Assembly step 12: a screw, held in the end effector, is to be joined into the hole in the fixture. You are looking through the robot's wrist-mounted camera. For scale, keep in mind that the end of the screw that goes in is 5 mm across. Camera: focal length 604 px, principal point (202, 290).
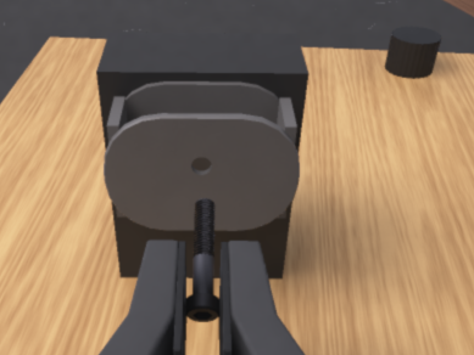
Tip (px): (204, 203)
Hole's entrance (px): (201, 166)
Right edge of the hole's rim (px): (211, 166)
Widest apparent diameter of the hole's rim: 20 px
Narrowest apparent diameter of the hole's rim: 18 px
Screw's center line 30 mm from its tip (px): (202, 315)
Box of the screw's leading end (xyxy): [195, 197, 214, 209]
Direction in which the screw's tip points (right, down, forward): [0.02, -0.88, 0.47]
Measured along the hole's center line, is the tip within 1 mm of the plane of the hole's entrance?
No
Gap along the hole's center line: 16.5 mm
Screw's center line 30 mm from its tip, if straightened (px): (204, 287)
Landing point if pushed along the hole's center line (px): (205, 167)
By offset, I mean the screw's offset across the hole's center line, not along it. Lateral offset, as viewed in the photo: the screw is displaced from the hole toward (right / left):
Right
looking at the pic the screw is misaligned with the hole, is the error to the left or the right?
to the right
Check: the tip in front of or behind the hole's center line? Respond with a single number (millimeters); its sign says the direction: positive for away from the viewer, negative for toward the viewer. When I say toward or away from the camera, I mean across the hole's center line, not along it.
0.5
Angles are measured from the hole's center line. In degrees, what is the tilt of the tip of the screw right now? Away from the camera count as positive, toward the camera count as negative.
-19°
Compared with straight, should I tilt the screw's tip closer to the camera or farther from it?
Farther from the camera.
